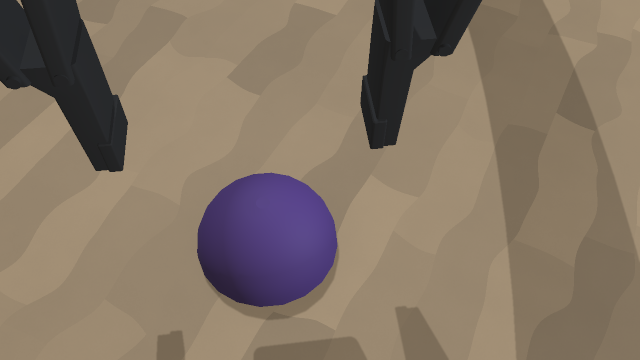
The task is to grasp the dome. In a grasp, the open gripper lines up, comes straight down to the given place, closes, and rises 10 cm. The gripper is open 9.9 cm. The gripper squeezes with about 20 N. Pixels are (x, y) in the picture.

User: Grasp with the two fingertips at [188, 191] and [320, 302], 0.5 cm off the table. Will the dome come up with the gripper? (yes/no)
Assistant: yes
